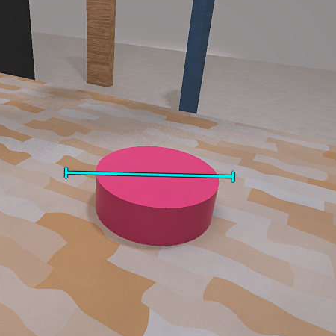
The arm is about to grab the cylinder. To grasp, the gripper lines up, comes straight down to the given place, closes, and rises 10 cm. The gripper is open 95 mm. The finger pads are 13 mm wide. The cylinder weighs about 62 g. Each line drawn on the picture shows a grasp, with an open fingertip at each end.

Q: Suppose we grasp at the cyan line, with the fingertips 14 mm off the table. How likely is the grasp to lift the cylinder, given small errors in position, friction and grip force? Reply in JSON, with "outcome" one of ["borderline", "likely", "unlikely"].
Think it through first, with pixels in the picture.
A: Open fingertips: [66, 172] and [233, 176]
Way in: clear.
The fingers overlap it by 8 mm from their tips.
Width at the pads: 62 mm
Once gripped, the pads press on it about 10° from head-on.
Weight: about 62 g
Center of mass: [154, 189], 11 mm horizontally from the middle of where it's gripped
The pads can hold that.
Answer: {"outcome": "likely"}
